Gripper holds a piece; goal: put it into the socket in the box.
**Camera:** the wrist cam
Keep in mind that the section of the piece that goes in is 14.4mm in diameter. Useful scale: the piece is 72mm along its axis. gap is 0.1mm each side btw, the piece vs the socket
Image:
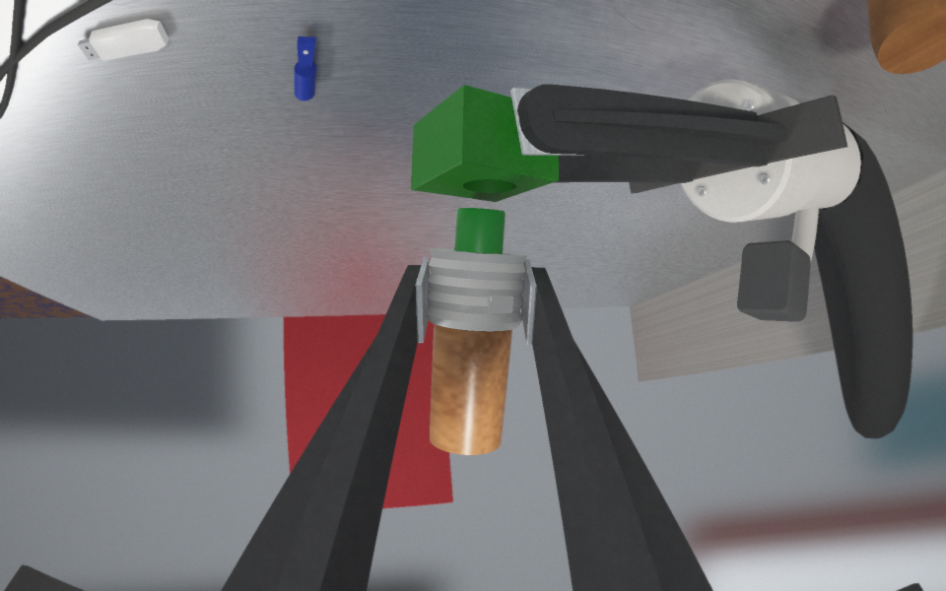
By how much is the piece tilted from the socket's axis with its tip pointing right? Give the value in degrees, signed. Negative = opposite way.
3

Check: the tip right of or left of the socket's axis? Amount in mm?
Left, 2.2 mm

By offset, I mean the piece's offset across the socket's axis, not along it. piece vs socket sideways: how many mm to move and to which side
2.2 mm, right

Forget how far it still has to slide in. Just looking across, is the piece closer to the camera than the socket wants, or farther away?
farther away

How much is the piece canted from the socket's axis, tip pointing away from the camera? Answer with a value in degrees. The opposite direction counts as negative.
-9

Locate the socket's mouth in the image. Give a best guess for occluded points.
[489, 186]

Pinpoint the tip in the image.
[481, 209]

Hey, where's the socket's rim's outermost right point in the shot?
[516, 187]

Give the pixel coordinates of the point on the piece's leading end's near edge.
[481, 208]

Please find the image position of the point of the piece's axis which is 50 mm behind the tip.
[469, 374]

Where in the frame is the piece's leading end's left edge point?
[458, 208]

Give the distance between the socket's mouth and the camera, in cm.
13.8 cm

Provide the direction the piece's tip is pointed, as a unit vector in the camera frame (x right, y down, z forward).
[0.07, -0.99, -0.11]

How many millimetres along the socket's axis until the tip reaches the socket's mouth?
4.0 mm

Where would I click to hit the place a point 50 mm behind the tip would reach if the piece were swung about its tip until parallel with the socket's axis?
[478, 379]

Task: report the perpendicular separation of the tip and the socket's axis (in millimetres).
12.3 mm
